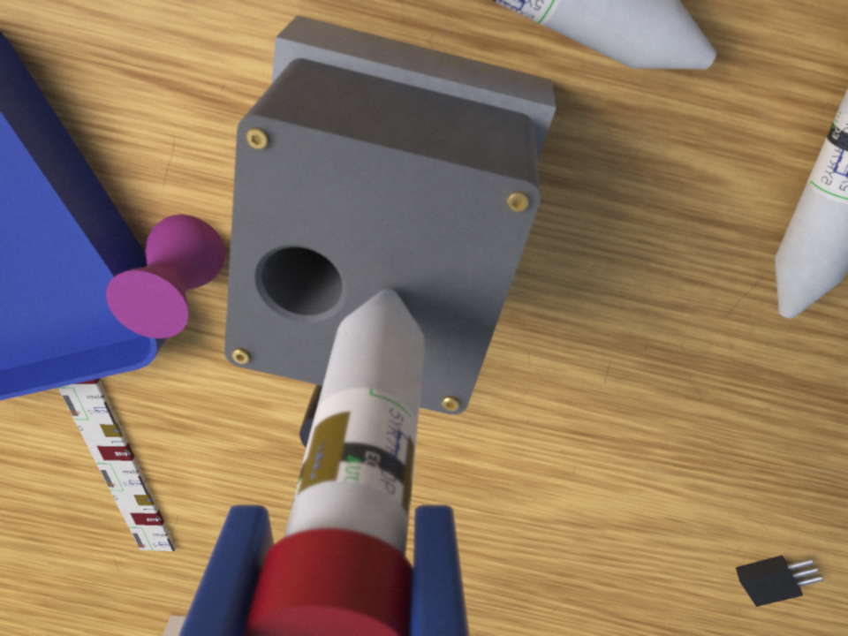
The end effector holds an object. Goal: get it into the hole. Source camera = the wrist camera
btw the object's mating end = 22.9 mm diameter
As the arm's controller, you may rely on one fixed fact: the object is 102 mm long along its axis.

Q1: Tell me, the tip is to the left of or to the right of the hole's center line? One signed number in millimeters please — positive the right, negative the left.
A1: 24

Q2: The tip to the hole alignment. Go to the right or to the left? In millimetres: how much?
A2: 24 mm left

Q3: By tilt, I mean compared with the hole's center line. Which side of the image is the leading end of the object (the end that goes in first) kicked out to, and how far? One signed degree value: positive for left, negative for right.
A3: 2°

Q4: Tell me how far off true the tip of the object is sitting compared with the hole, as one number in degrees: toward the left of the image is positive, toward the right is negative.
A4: 2°

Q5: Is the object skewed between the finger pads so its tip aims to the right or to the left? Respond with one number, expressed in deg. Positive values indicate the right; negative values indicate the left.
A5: 3

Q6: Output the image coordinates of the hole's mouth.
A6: (300, 285)

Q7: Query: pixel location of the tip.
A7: (388, 297)

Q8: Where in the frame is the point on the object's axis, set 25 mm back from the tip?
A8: (378, 353)

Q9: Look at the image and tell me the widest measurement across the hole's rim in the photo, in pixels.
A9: 84

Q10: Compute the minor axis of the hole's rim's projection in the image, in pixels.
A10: 66

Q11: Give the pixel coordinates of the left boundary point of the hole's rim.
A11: (260, 272)

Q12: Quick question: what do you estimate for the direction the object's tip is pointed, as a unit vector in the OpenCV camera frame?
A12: [0.06, -0.59, 0.80]

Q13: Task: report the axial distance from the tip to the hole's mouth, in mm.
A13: 1

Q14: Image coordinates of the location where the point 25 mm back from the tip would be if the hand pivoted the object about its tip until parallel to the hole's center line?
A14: (374, 353)

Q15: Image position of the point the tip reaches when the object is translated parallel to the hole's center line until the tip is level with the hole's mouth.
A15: (388, 294)

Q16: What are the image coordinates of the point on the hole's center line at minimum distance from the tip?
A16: (299, 287)

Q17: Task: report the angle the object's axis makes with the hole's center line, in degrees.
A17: 2
